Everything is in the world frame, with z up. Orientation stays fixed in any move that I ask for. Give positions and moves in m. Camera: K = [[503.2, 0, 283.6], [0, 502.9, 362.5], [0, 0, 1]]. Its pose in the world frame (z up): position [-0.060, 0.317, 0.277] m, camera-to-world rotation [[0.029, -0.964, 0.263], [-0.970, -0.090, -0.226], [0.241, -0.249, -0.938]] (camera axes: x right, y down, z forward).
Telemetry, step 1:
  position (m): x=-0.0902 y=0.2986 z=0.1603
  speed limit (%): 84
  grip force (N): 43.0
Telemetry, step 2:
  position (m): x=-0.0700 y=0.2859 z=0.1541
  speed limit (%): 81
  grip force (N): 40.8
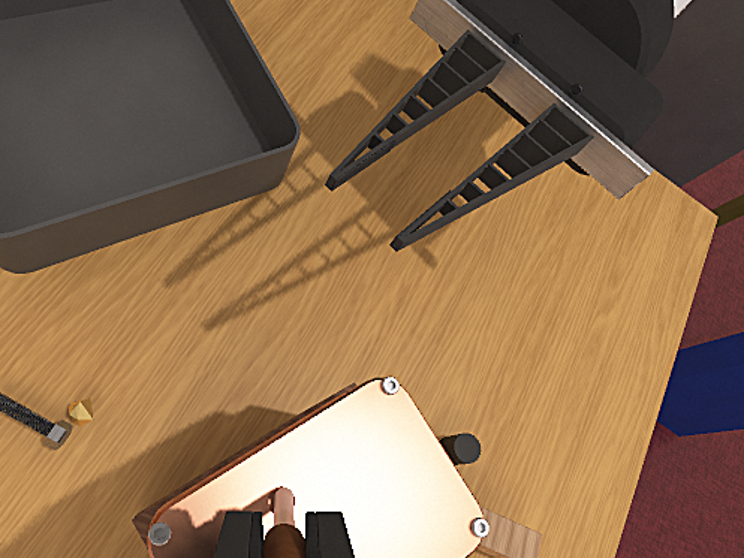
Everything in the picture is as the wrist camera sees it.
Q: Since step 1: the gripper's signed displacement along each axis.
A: x=0.0202 y=-0.0127 z=-0.0062
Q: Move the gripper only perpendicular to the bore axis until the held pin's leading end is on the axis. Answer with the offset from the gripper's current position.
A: x=-0.0014 y=0.0000 z=0.0000
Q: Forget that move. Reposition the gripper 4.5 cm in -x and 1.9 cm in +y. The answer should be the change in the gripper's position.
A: x=-0.0450 y=0.0190 z=0.0000
